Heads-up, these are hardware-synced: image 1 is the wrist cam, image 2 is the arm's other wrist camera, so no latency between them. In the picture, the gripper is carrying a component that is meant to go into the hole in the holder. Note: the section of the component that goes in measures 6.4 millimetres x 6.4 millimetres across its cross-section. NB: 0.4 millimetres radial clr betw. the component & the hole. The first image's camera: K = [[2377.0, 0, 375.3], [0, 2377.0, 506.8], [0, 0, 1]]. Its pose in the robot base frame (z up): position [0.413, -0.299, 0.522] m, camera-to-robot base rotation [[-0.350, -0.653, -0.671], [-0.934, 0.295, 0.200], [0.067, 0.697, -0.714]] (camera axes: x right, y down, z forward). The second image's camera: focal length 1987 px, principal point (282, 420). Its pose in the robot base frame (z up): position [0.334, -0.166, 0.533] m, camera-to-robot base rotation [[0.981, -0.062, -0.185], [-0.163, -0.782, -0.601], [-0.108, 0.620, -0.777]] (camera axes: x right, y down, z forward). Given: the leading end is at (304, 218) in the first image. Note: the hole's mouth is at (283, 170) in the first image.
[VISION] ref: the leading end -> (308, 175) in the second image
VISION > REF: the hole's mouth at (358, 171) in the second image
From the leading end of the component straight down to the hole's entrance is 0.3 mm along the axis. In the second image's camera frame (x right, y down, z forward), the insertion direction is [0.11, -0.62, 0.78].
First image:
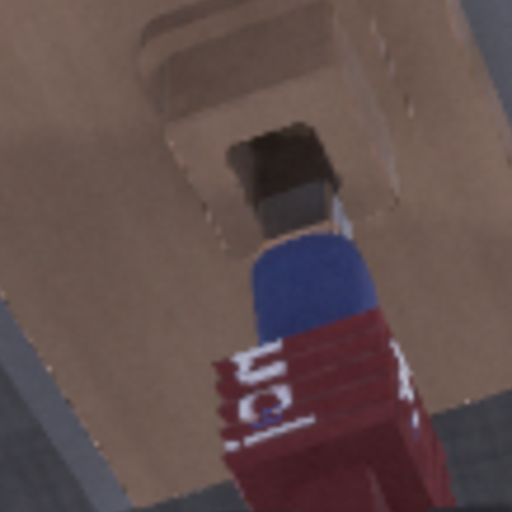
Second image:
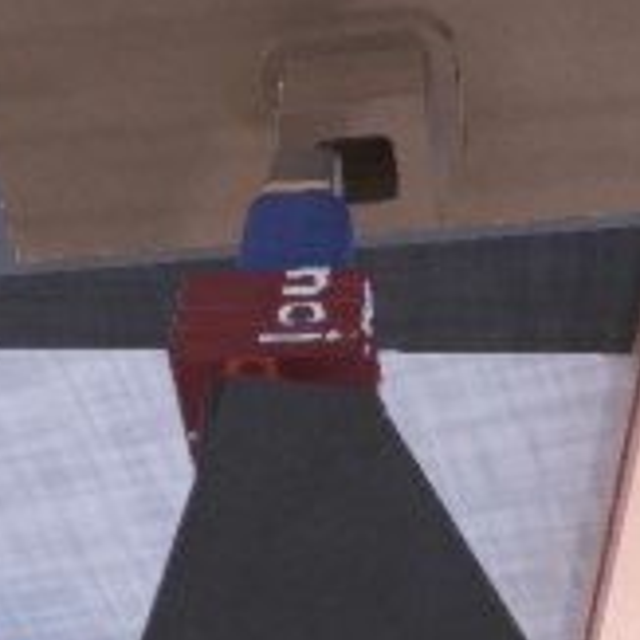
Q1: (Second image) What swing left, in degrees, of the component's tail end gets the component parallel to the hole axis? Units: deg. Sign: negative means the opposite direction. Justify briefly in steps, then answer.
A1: Leading end at (308, 175)
20 mm back along its center line: (288, 303)
If it were straight, that would be at (286, 295)
The difference has a component of 2.8 px right
At about 11.35 px/mm, that's 2.8 / 11.35 = 0.2 mm
Its tail end leans asin(0.2 / 20) = 1° that way, so its leading end points left
=> 1
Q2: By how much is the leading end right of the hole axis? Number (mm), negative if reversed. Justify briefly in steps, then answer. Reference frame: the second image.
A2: Leading end at (308, 175), hole at (358, 171)
Gap along the axis ≈ 0.3 mm
Pushed straight in, it lands at (309, 174)
Its miss has a component of 48.5 px left
Scale that way ≈ 10.45 px/mm
Offset = 48.5 / 10.45 = 4.6 mm
=> -4.6
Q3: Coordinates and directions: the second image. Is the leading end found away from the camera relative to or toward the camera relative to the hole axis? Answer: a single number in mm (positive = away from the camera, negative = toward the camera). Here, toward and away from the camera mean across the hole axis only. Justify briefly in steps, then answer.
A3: The second image: leading end at (308, 175), hole at (358, 171)
The first image: leading end at (304, 218), hole at (283, 170)
Let g be the gap along the axis, d the offset away from the second image's camera, and s the offset to the right in the second image
s ≈ -4.6 mm
In the second image it looks 1.1 mm out along the axis: 0.52 g + 0.85 d + 0.02 s = 1.1
In the first image it looks 1.4 mm across the axis (right is positive): 1.0 d - 0.04 s = 1.4
Solving: g = 0.3 mm, d = 1.2 mm
=> 1.2
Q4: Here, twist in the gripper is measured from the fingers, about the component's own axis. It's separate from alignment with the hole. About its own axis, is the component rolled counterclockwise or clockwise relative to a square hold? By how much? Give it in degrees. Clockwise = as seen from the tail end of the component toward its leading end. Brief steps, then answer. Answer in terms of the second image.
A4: Across its leading end, its midline runs from (275, 177) to (341, 173)
Square in the fingers, that would run from (275, 169) to (341, 182)
So it's rolled about 18° counterclockwise
=> Counterclockwise, 18°
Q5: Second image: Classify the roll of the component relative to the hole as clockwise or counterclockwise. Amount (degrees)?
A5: Clockwise, 2°
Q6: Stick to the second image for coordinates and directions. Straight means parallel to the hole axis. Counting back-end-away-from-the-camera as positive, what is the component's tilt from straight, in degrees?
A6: 3 degrees
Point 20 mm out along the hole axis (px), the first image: (293, 334)
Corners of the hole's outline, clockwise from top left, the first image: (222, 150), (309, 120), (342, 190), (258, 219)
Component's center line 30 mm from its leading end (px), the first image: (341, 470)
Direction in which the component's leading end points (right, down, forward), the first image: [-0.11, -0.68, 0.72]
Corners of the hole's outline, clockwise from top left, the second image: (315, 141), (391, 134), (401, 200), (326, 206)
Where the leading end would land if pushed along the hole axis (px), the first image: (303, 216)
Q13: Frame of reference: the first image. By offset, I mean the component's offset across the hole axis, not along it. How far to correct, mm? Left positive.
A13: 1.4 mm
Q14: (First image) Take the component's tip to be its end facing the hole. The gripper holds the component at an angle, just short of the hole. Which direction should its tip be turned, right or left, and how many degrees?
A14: Right, 3 degrees
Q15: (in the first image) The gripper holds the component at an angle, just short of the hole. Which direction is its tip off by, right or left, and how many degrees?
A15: Left, 3 degrees
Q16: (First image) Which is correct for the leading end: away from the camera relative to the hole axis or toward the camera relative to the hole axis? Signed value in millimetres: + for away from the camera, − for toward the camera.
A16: 4.6
